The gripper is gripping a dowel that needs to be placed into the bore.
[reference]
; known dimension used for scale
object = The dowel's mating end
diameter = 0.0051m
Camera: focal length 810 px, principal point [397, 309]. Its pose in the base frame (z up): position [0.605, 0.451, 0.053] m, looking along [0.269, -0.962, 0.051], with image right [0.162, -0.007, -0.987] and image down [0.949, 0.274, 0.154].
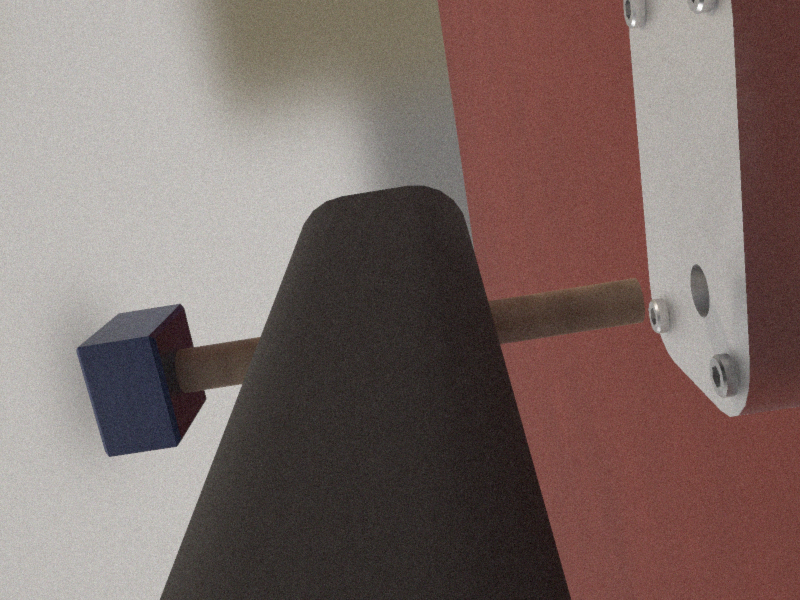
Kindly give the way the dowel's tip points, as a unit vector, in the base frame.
[0.00, 0.00, -1.00]

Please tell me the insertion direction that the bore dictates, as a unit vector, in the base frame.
[0.00, 0.00, -1.00]
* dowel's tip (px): [638, 300]
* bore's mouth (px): [699, 290]
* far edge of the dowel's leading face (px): [632, 301]
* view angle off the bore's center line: 73°
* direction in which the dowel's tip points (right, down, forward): [0.99, -0.16, -0.05]
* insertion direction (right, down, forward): [0.99, -0.15, -0.05]

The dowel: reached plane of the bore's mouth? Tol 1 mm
no
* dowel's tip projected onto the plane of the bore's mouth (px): [699, 290]
